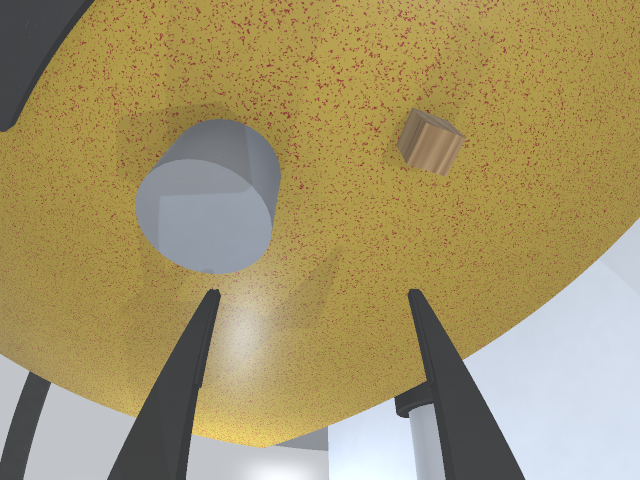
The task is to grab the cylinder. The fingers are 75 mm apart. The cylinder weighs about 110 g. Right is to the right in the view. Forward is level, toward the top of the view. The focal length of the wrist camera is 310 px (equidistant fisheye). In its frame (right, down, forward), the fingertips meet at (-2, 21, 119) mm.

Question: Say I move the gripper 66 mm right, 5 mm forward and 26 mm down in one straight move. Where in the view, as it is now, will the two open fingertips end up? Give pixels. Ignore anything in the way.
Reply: (379, 237) and (518, 237)

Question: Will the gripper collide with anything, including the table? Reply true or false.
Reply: false

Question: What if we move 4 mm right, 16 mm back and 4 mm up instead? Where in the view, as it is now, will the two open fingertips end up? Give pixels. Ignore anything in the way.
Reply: (236, 323) and (411, 321)

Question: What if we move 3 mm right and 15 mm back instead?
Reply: (234, 314) and (408, 313)

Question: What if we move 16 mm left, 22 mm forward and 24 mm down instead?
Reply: (184, 212) and (367, 210)

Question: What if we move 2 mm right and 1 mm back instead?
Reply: (224, 293) and (412, 292)
